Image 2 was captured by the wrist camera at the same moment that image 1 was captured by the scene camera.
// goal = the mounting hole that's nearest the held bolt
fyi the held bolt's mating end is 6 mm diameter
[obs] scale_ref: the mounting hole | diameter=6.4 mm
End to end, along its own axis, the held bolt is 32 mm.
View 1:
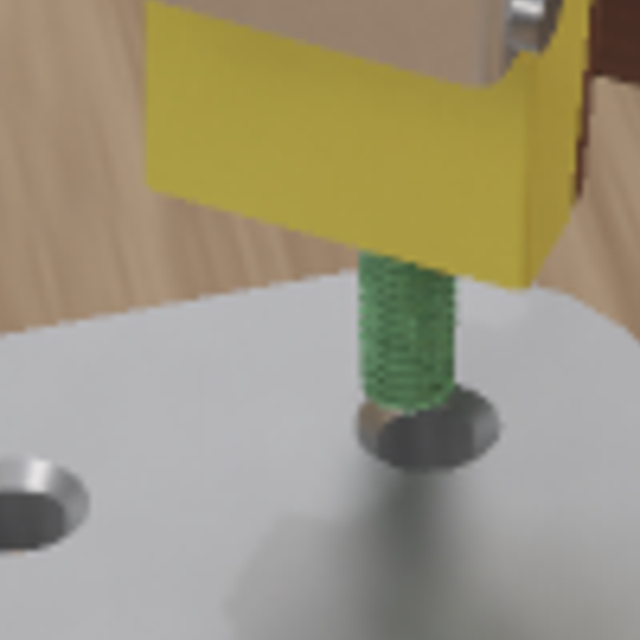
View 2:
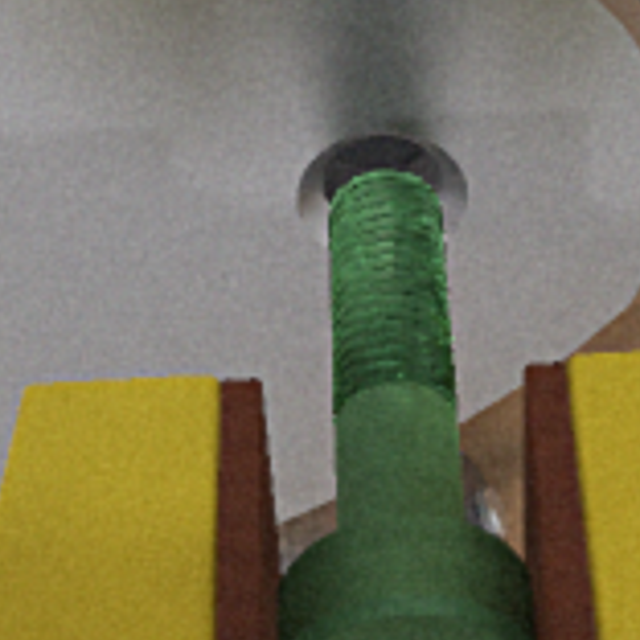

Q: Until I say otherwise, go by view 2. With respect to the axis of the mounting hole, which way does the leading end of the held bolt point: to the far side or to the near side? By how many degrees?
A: 0°
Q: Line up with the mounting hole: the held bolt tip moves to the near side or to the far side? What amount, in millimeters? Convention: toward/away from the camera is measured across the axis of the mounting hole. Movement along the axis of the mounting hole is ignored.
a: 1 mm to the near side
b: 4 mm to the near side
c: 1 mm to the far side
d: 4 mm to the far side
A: c
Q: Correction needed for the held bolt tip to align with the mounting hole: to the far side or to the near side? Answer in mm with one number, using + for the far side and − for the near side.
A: +1
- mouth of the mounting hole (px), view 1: (427, 425)
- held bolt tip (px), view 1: (407, 383)
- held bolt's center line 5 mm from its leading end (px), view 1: (407, 318)
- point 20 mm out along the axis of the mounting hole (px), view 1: (430, 160)
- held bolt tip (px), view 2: (385, 212)
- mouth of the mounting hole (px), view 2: (382, 198)
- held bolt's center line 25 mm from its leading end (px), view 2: (403, 572)
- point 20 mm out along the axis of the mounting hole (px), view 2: (396, 469)
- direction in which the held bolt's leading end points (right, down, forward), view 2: [-0.10, -0.67, 0.74]
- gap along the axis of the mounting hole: 3 mm
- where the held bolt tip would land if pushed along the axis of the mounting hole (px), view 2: (383, 177)
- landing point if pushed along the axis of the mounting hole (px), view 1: (407, 419)
